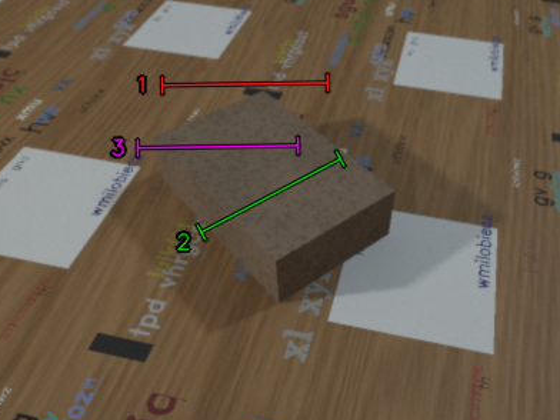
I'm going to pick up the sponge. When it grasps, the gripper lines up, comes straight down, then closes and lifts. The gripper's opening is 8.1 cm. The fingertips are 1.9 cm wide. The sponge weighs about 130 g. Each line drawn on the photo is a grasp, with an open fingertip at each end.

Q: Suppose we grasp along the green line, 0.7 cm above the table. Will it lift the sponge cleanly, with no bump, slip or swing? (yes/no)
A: yes
